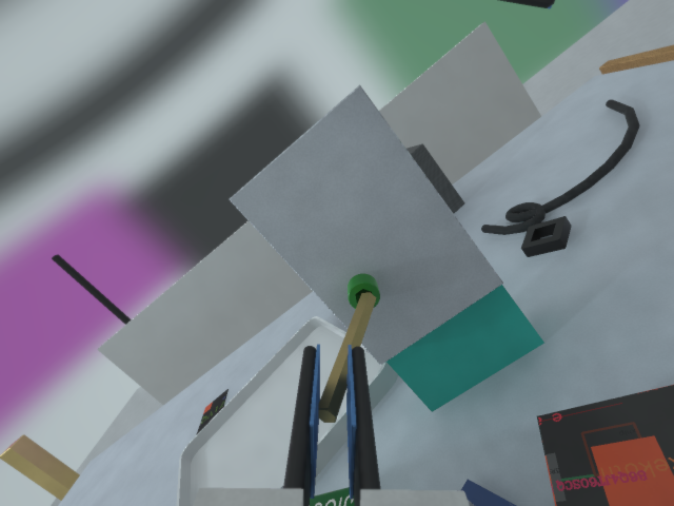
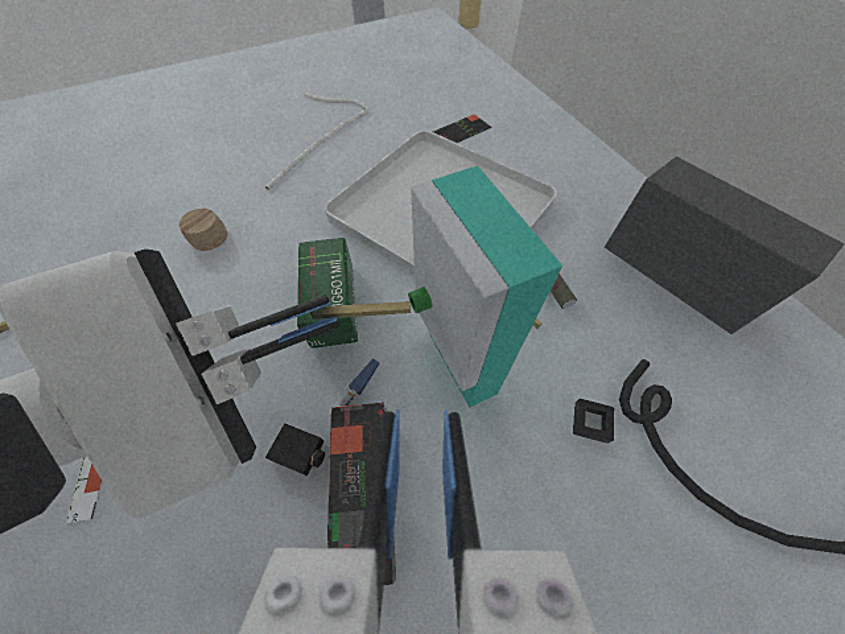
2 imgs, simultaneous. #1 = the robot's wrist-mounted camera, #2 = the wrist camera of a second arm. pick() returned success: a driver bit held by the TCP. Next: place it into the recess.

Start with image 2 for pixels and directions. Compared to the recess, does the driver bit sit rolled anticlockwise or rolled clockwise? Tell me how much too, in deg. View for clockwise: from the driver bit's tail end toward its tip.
Clockwise, 21°
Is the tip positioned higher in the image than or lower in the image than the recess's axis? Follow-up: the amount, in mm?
Lower, 1.6 mm
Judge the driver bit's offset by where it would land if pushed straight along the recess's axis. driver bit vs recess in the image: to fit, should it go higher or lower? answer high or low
high
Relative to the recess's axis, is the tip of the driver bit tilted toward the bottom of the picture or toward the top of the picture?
Down
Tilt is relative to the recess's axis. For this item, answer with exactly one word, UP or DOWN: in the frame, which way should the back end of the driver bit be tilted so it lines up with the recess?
DOWN
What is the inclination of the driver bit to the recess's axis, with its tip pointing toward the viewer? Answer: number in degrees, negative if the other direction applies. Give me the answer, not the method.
10
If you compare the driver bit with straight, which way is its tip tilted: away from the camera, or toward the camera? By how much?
Toward the camera, 10 degrees
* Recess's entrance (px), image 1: [364, 297]
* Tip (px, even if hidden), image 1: [368, 298]
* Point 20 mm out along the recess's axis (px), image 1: [367, 321]
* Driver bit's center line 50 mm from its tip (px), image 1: [332, 397]
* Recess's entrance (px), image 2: [412, 303]
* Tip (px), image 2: [410, 307]
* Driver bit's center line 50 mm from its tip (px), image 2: [323, 312]
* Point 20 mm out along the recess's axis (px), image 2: [380, 315]
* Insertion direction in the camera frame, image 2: [0.90, -0.37, 0.21]
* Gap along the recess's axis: 2.2 mm
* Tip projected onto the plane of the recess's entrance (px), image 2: [413, 305]
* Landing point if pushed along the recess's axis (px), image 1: [367, 295]
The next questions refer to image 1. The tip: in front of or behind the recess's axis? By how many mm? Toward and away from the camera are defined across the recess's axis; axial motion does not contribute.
In front, 0.3 mm
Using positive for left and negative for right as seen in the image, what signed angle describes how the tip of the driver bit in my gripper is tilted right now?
-18°
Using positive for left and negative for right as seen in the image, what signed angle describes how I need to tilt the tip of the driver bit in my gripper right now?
18°
